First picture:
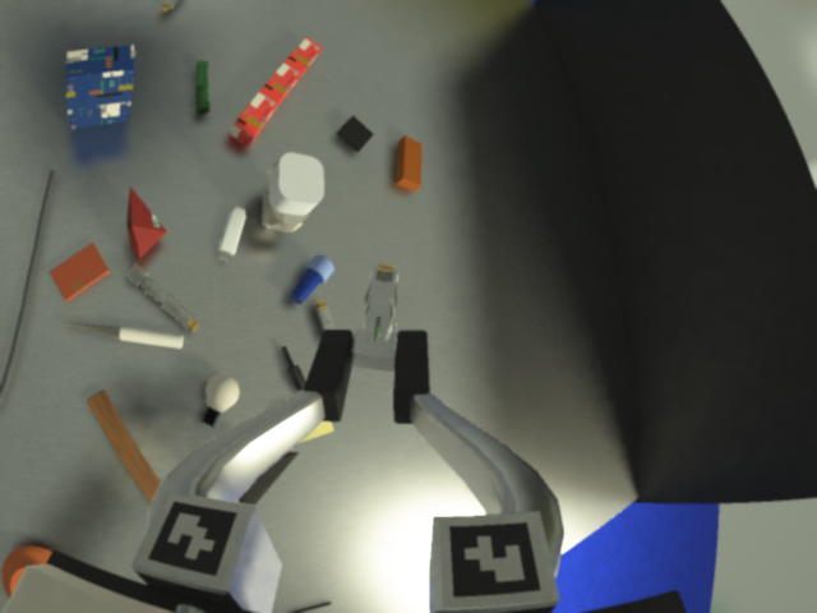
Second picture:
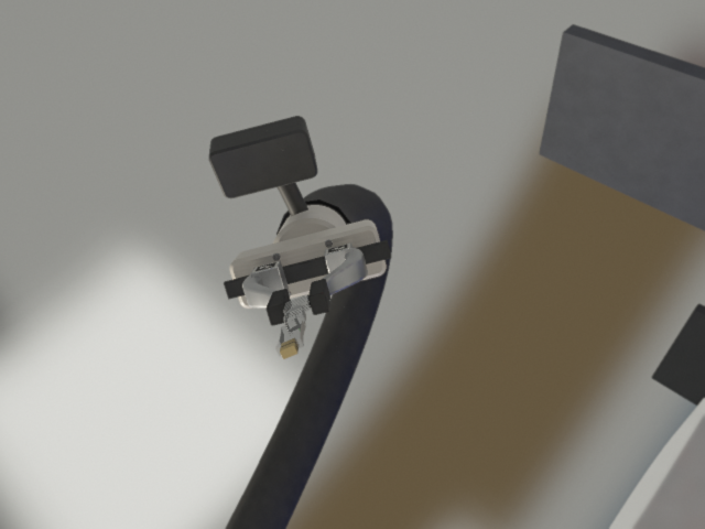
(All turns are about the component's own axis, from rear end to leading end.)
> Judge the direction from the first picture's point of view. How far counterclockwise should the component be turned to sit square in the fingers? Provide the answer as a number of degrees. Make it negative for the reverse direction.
9
